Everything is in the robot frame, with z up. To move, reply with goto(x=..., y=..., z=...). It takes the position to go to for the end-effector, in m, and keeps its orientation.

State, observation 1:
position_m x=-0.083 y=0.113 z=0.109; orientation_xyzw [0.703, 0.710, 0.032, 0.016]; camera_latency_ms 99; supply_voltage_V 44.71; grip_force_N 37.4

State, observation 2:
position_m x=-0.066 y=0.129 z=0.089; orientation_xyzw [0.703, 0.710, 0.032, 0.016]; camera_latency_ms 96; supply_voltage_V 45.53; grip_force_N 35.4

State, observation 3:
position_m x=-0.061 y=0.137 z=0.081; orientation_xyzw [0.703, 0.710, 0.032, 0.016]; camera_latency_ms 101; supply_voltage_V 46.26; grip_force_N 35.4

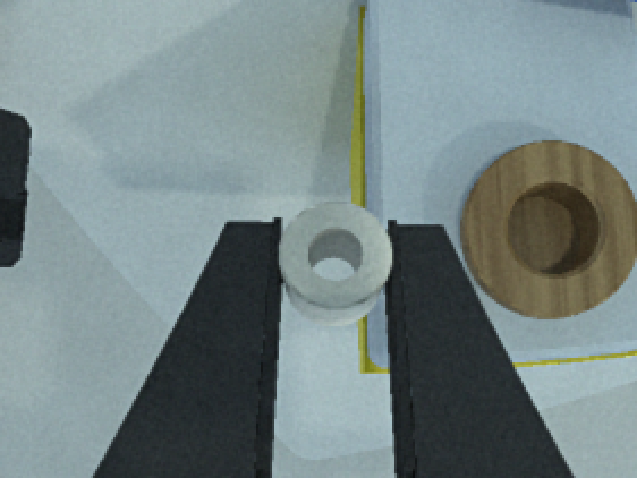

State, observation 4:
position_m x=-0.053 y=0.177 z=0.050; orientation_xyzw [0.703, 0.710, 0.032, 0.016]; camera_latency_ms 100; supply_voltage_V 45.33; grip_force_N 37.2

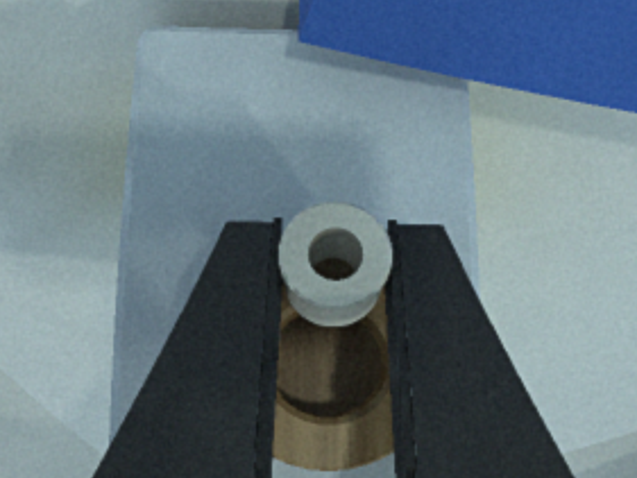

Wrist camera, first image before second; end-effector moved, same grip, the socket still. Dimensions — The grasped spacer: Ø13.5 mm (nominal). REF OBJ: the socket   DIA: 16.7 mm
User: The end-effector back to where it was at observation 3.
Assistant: goto(x=-0.061, y=0.137, z=0.081)

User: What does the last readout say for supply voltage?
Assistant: 45.33 V
